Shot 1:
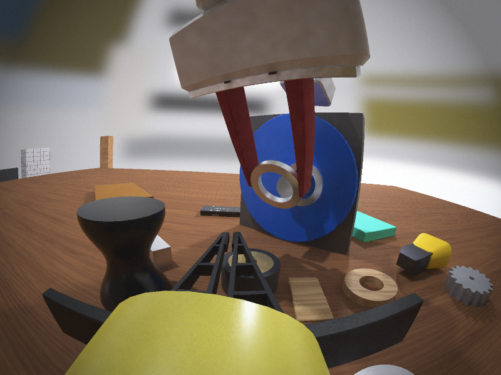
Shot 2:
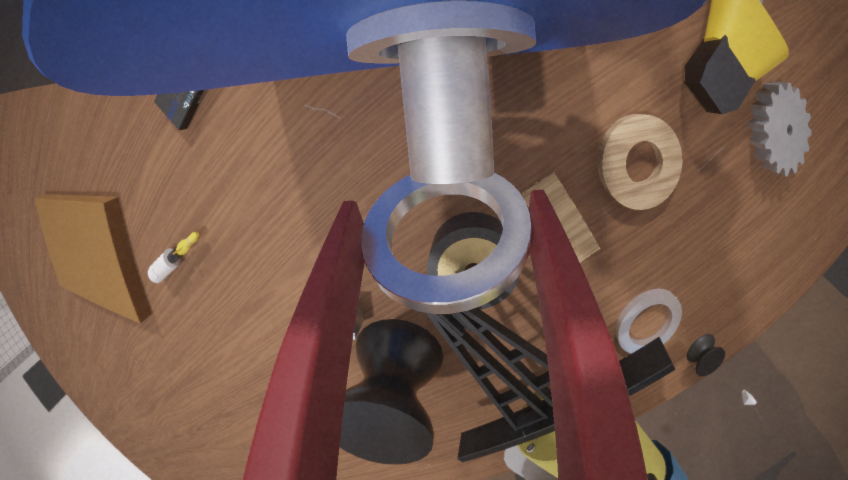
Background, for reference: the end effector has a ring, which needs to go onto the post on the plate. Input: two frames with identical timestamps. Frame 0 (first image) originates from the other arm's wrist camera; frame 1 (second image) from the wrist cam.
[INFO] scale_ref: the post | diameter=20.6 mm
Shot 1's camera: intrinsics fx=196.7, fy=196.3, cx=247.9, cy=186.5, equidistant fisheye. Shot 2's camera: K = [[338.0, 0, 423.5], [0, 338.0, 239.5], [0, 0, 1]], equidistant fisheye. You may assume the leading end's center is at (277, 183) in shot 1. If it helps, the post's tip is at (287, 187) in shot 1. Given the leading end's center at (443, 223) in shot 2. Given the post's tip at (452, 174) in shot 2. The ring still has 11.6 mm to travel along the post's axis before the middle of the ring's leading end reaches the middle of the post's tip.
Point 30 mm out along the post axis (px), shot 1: (268, 191)
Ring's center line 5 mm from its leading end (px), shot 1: (275, 187)
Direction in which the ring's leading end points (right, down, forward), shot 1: [0.50, -0.60, 0.62]
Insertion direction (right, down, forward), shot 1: [0.61, -0.09, 0.79]
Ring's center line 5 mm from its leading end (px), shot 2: (446, 235)
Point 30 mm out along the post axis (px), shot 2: (458, 280)
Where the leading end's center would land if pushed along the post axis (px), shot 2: (440, 177)
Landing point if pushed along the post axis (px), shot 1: (284, 182)

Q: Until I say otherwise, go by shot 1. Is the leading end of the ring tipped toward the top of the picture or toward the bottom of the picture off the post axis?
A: Up

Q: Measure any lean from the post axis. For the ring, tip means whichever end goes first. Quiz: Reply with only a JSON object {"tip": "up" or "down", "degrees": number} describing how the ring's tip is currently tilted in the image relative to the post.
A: {"tip": "up", "degrees": 31}

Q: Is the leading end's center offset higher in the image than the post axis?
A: Yes

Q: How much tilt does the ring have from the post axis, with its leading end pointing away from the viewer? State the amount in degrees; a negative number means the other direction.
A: -6

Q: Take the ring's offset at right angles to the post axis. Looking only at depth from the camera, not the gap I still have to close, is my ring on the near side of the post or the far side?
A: It's on the far side.

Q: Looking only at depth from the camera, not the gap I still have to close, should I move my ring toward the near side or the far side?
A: Toward the near side.
